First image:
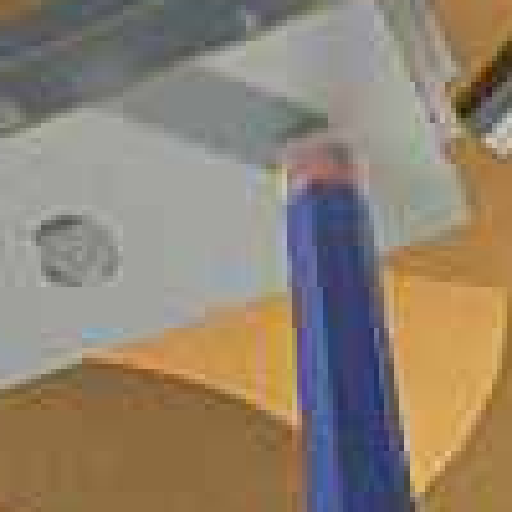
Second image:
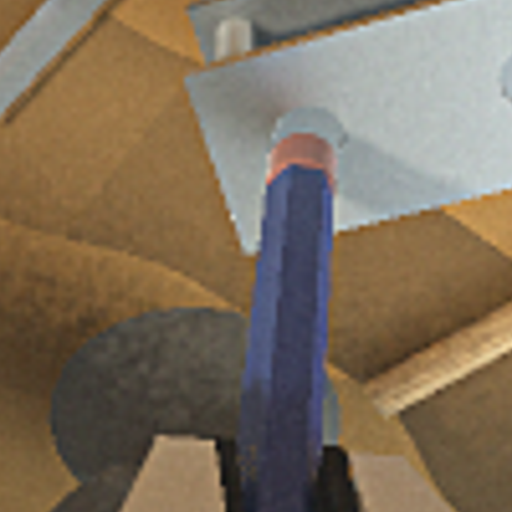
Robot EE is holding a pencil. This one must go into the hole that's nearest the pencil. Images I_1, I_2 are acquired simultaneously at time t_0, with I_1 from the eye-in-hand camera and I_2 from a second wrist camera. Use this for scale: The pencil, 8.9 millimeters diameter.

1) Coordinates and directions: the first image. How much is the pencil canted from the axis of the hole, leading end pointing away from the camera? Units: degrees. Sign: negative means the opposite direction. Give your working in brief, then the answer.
If it were straight, the pencil would be seen about 30° from end-on
It's seen about 30° from end-on
Its back end leans 30 - 30 = 0°
Final answer: 0

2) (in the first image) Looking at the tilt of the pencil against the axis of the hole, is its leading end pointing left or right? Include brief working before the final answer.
Leading end at (323, 172)
50 mm back along its center line: (357, 478)
If it were straight, that would be at (312, 477)
The difference has a component of 45.4 px right
At about 12.16 px/mm, that's 45.4 / 12.16 = 3.7 mm
Its back end leans asin(3.7 / 50) = 4° that way, so its leading end points left
Final answer: Left

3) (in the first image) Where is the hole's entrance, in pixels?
(317, 161)

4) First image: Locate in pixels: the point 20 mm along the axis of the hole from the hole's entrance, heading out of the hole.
(313, 261)

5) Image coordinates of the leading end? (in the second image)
(302, 158)

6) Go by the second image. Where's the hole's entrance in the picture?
(308, 138)

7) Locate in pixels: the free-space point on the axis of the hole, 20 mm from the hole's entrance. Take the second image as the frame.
(313, 220)

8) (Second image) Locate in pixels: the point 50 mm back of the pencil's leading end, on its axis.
(283, 393)

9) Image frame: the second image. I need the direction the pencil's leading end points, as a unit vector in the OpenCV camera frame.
[0.17, -0.62, 0.77]

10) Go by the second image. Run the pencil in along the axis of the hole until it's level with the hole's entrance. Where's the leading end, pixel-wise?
(302, 143)

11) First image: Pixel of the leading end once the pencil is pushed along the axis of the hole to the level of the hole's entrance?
(323, 154)

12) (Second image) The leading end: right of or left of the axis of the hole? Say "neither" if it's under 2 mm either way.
neither

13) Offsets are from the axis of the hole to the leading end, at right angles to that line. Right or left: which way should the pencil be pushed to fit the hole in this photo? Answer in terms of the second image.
It should be pushed to the right.

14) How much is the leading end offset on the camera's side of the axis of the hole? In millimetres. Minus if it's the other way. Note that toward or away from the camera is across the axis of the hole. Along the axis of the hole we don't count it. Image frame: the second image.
-0.7

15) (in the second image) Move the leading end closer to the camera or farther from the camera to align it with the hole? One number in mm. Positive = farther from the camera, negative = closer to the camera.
-0.7

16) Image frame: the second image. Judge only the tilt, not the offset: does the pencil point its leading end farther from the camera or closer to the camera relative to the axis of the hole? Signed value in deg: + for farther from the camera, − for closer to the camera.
1

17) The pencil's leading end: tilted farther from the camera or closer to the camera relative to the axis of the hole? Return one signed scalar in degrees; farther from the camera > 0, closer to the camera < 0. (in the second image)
1
